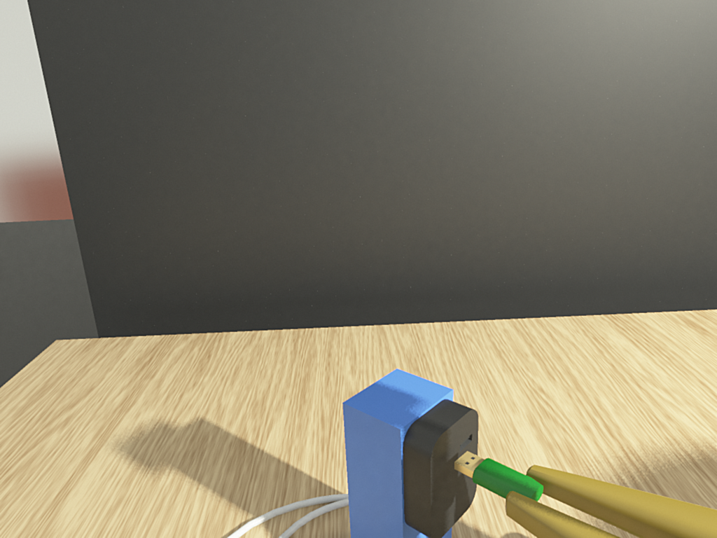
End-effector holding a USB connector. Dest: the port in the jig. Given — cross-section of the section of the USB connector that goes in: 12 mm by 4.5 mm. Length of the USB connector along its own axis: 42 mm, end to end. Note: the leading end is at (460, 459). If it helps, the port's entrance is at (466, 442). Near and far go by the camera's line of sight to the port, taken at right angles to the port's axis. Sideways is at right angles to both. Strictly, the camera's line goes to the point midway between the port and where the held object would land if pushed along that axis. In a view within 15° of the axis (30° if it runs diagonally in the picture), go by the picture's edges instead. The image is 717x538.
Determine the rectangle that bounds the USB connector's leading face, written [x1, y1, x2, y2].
[454, 450, 467, 469]
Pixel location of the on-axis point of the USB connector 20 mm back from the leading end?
(494, 476)
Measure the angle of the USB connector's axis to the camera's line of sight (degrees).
64
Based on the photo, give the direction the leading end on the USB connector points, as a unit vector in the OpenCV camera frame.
[-0.72, -0.19, 0.67]
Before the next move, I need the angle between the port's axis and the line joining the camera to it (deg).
65
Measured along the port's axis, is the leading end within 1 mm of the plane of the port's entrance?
No
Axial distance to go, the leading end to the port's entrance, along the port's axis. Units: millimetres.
5 mm
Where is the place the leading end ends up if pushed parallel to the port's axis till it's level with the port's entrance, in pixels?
(452, 455)
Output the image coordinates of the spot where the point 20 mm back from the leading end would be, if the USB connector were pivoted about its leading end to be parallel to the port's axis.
(495, 475)
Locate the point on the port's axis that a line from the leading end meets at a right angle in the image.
(474, 446)
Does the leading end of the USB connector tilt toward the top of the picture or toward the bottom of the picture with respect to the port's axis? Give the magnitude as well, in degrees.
1° up
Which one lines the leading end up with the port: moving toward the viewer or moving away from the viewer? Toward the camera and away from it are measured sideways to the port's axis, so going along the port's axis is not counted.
Away
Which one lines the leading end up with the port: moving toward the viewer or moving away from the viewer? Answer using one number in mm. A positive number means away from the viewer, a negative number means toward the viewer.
+10
